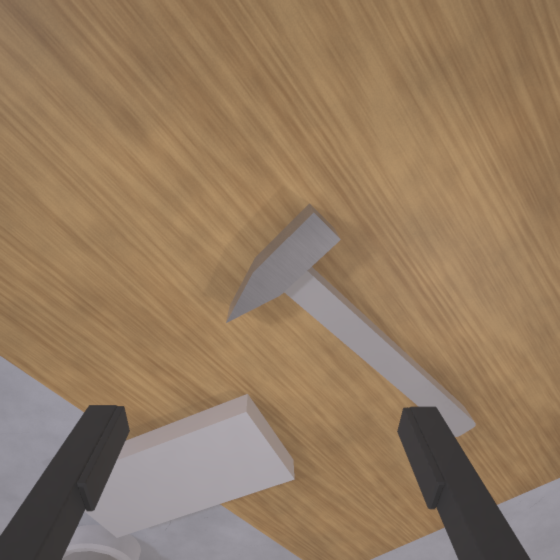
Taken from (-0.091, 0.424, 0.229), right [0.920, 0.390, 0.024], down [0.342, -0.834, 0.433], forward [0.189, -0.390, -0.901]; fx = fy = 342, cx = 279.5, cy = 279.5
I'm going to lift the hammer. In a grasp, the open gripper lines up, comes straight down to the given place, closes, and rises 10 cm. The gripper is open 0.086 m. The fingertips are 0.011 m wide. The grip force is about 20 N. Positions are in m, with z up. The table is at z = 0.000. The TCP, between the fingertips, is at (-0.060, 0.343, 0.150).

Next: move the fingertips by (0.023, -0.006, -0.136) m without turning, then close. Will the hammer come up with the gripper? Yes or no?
Yes

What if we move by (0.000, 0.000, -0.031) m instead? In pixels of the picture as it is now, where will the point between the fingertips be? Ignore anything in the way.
(266, 356)

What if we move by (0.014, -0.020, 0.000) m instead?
(282, 468)
